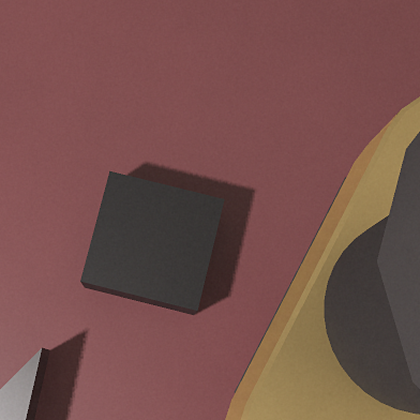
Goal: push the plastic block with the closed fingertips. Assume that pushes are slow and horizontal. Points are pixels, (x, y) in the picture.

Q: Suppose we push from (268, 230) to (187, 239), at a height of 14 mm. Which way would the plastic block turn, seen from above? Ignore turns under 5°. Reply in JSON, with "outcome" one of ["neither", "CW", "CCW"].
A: {"outcome": "neither"}
